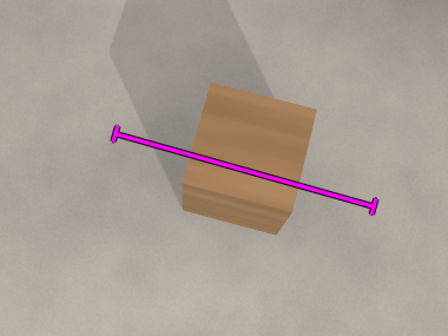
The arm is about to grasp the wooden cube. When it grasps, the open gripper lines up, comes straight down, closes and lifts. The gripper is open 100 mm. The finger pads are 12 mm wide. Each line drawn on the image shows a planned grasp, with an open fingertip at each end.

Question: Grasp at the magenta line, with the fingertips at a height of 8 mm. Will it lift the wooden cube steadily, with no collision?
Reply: Yes
